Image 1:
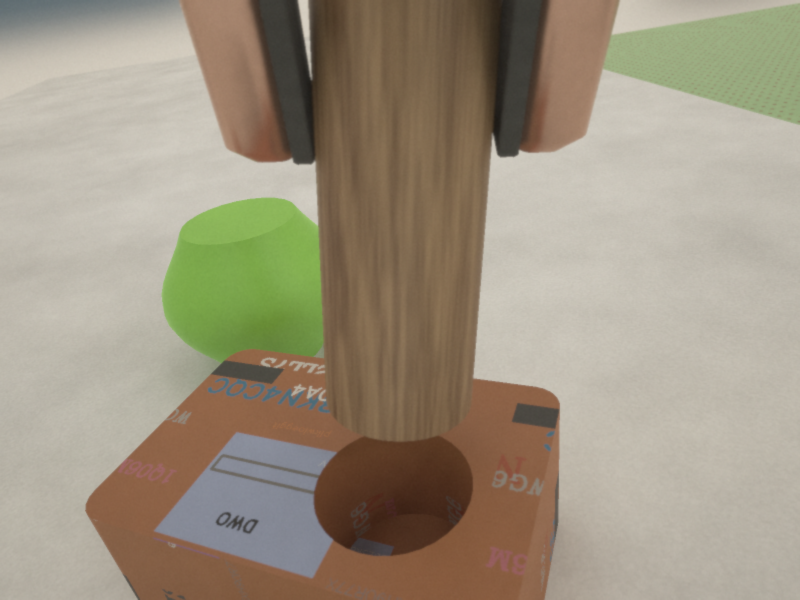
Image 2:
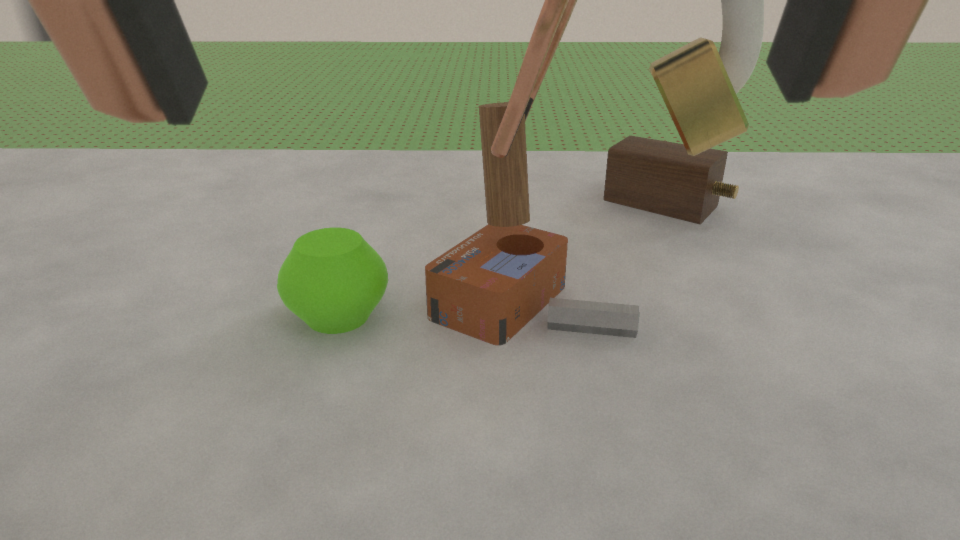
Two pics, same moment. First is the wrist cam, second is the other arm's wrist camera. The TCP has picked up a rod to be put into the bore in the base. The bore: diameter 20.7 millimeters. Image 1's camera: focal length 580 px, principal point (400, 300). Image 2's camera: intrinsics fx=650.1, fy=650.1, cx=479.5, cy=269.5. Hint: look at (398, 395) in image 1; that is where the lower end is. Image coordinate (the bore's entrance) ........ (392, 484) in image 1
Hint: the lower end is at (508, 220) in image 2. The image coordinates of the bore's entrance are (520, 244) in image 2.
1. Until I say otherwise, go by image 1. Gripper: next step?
Swing the rod's top 8.9° left and 4.8° to the near side, pivoting on its lower end. Move the rod 3 mm left and 5 mm to the near side. Then guide it straight in.
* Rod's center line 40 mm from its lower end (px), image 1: (404, 58)
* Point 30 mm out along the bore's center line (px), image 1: (353, 282)
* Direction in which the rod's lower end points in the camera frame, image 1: [-0.01, 0.91, 0.42]
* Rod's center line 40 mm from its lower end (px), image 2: (502, 127)
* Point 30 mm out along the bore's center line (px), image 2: (522, 179)
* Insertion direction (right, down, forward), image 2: [0.00, 0.88, 0.48]
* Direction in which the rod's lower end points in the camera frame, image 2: [0.07, 0.94, 0.33]
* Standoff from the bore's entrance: 10 mm
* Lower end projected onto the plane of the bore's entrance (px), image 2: (508, 241)
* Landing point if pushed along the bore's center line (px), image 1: (408, 450)
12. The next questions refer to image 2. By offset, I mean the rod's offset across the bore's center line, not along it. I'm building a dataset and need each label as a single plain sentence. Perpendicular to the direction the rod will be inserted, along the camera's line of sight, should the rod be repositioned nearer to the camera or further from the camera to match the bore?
It should be repositioned nearer to the camera.
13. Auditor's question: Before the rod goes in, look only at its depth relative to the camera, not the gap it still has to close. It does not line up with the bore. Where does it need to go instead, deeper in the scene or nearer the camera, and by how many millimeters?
Nearer the camera, 3 mm
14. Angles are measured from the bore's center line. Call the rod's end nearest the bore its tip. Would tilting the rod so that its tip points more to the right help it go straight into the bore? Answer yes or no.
no
